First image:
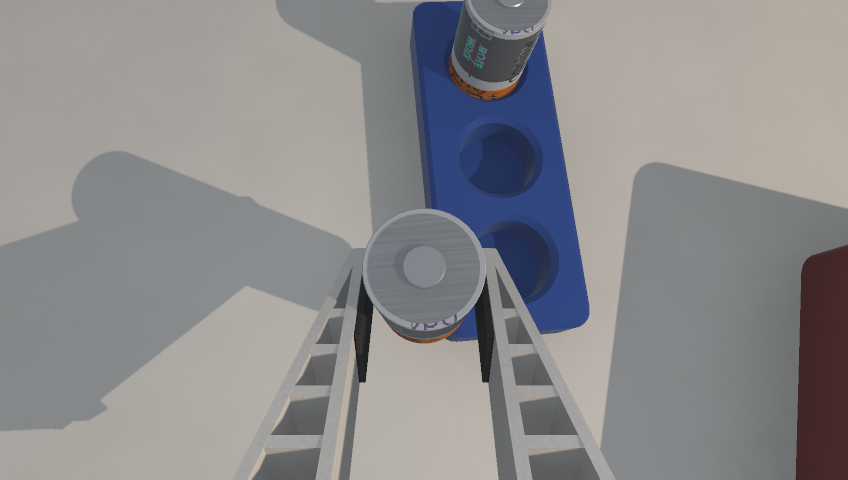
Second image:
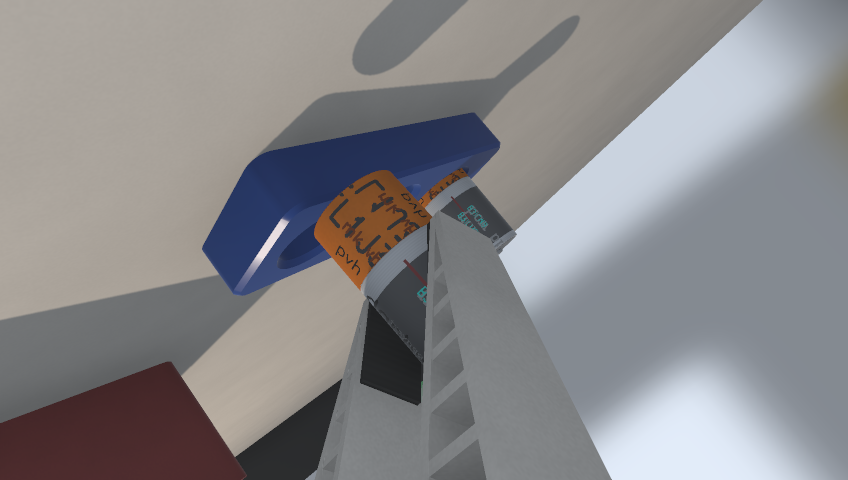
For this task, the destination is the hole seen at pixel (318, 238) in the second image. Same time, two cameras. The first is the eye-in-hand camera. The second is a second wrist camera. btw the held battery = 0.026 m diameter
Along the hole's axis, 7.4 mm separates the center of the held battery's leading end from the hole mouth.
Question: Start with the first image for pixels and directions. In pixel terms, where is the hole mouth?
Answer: [512, 258]
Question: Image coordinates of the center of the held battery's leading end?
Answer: [424, 299]
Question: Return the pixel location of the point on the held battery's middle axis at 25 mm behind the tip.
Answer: [424, 286]
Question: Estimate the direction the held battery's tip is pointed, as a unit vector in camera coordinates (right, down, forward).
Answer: [0.00, 0.24, 0.97]
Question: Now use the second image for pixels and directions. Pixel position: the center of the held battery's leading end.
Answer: [353, 205]
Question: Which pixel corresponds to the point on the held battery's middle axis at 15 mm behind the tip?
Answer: [390, 247]
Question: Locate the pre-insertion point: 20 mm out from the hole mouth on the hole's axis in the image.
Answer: [356, 288]
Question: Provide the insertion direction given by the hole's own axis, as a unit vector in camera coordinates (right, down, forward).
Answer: [-0.61, -0.77, 0.16]
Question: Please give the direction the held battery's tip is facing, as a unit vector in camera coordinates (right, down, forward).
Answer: [-0.66, -0.72, 0.23]
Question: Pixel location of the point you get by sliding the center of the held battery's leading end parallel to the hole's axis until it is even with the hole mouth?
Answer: [337, 184]
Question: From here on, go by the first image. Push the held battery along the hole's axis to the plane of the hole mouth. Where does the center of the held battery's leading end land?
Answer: [421, 303]
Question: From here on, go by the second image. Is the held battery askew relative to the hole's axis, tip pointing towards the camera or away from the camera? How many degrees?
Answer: 4° away
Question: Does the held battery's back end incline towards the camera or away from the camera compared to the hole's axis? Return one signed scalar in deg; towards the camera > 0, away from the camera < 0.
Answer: 4
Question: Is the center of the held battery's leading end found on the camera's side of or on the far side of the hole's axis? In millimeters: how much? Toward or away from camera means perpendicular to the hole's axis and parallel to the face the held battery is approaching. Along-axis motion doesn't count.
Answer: 30.3 mm to the camera's side
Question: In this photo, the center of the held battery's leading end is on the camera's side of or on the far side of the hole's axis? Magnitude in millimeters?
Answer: 30.3 mm to the camera's side
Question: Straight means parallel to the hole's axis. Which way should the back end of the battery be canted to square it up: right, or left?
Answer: It should be canted left.
